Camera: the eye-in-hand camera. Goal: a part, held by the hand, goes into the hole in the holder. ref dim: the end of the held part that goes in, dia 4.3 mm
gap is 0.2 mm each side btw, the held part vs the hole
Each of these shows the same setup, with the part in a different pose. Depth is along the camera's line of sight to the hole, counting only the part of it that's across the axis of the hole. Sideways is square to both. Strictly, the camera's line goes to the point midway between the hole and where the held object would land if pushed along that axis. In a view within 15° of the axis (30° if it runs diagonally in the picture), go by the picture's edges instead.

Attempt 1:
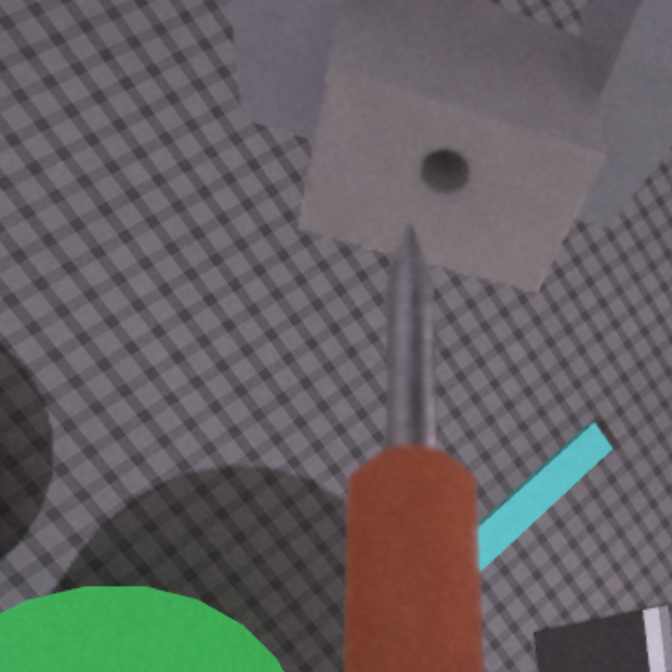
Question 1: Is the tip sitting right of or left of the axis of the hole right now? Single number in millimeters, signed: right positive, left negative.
-3.1
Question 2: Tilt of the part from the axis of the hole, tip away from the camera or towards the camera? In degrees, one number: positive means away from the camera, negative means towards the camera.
-14
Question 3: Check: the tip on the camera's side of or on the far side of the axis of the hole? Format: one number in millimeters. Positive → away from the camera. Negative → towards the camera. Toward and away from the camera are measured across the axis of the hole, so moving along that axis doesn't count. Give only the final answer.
3.5
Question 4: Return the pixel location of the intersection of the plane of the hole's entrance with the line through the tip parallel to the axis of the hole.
(410, 206)

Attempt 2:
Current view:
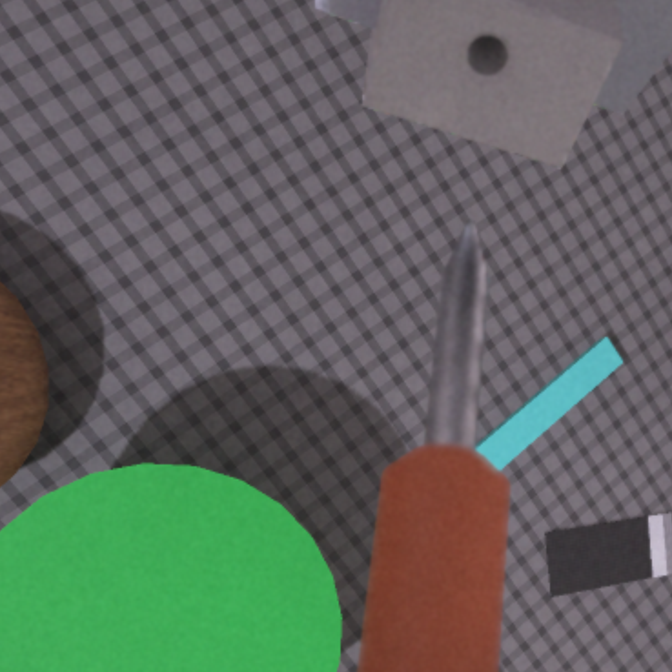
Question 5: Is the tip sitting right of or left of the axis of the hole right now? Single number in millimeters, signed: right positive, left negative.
-1.5
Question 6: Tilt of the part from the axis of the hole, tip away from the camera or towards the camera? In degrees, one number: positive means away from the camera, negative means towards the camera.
-11
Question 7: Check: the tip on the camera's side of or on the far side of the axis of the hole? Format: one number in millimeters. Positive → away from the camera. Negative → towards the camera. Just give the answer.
-0.6
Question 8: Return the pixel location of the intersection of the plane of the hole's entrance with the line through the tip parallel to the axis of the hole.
(473, 54)

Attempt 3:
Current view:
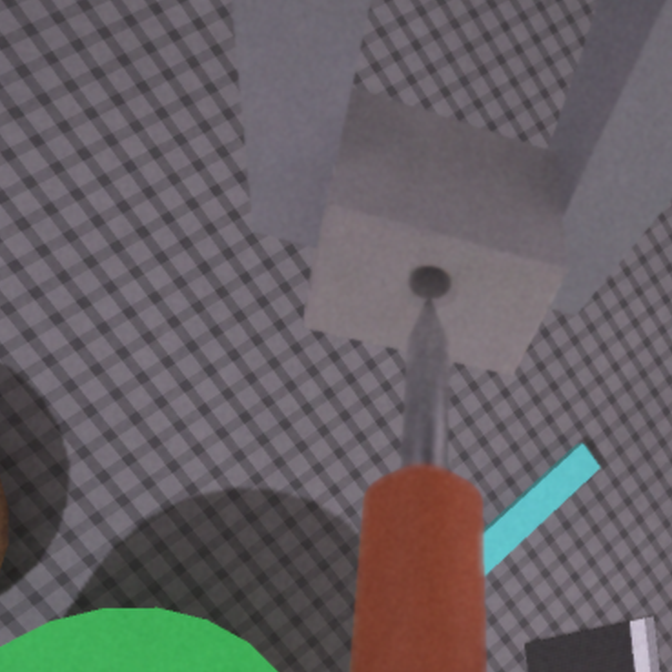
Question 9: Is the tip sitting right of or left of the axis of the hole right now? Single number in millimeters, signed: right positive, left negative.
0.0
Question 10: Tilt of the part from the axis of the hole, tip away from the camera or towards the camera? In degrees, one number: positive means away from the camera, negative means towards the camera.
0
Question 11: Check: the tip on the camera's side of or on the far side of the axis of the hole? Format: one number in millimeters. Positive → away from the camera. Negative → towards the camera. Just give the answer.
0.0
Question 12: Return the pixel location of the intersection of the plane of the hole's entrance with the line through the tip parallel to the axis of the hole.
(429, 288)

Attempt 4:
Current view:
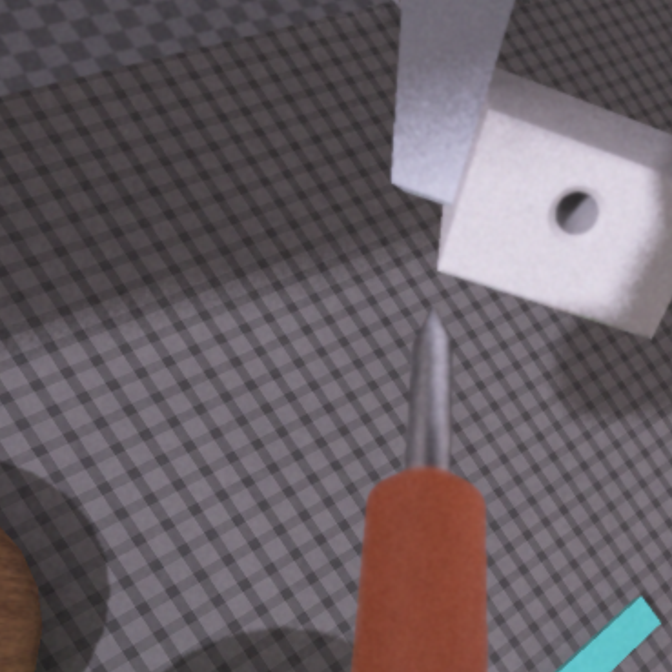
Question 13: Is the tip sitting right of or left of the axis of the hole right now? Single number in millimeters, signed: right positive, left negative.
-16.0
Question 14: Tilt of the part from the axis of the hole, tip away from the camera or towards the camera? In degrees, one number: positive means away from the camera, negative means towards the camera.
-16
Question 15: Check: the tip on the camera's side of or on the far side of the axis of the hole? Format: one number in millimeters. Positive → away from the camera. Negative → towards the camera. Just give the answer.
8.0
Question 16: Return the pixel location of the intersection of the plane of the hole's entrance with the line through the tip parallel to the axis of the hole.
(434, 300)

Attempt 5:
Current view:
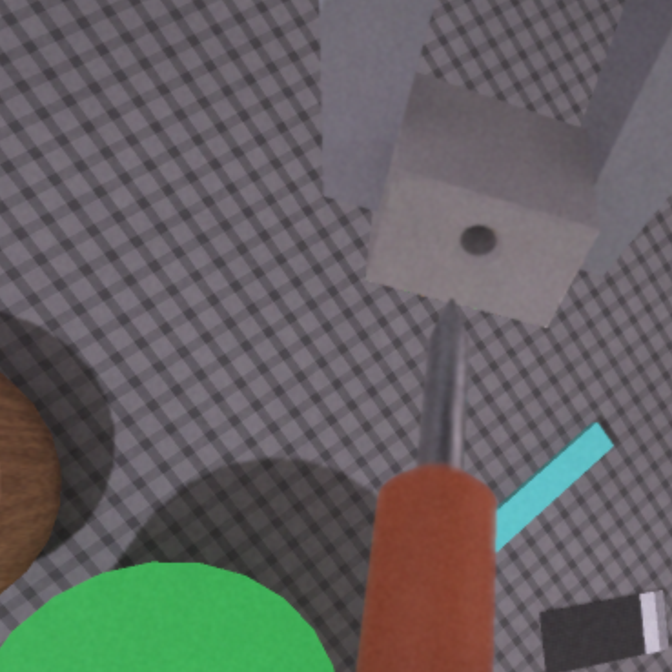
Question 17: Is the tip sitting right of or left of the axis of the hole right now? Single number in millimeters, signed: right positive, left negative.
-3.0
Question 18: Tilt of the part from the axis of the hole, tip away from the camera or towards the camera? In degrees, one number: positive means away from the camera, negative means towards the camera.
0
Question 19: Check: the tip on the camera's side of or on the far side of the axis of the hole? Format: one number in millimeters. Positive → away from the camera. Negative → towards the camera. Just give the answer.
-5.8
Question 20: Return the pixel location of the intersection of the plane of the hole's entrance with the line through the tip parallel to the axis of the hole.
(454, 204)

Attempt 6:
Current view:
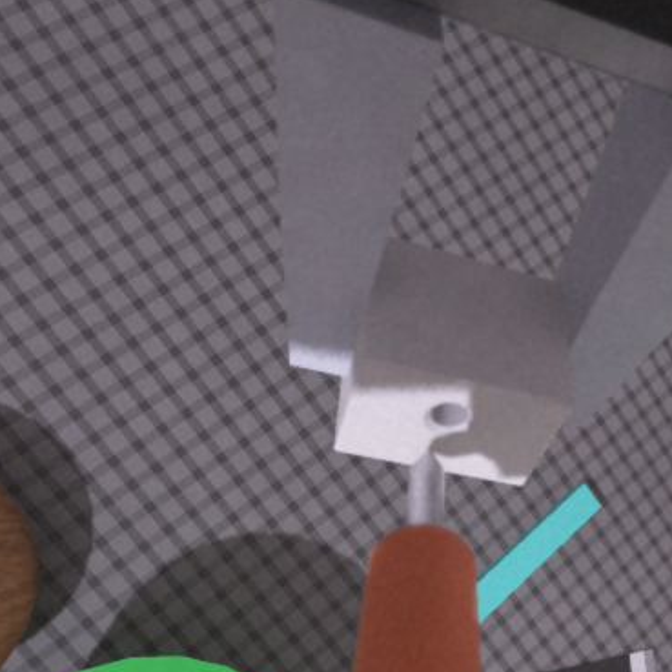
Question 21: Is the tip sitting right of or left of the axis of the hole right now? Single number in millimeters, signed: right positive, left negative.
-2.6
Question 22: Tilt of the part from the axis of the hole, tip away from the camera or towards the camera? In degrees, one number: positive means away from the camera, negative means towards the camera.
26
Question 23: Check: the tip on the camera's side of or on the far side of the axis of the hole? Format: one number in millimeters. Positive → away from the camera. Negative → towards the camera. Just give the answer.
5.8
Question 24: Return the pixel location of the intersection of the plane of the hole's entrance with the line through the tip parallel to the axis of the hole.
(428, 449)

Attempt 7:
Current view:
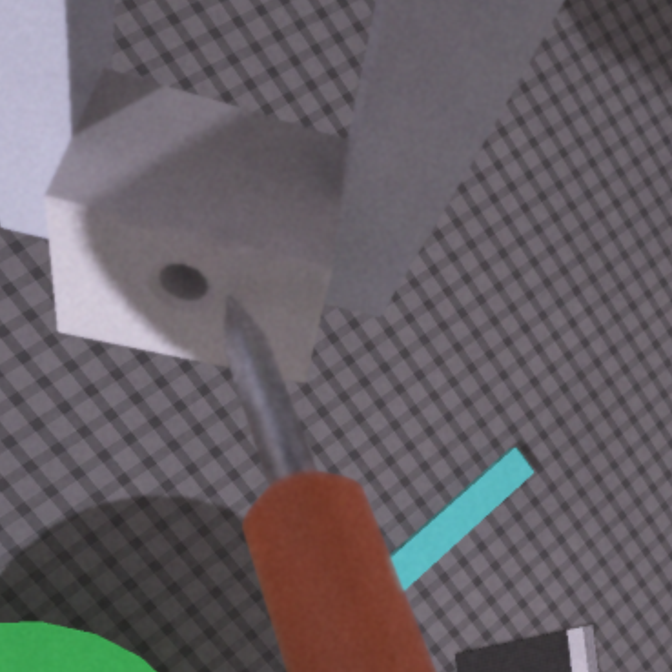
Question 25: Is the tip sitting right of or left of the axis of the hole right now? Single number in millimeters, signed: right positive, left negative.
4.5
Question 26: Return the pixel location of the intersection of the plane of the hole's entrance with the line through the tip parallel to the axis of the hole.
(230, 294)

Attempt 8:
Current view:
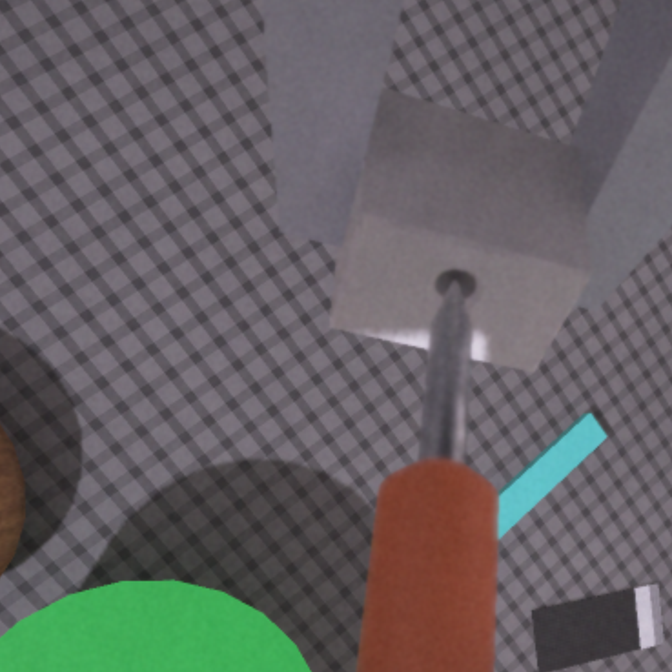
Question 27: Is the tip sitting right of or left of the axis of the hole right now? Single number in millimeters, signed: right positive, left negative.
0.0
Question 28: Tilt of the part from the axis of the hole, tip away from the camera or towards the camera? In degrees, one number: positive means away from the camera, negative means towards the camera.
0
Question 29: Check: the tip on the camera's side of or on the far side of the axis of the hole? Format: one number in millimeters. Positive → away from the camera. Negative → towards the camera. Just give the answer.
-4.0
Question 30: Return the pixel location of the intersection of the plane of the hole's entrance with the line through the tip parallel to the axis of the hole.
(455, 263)
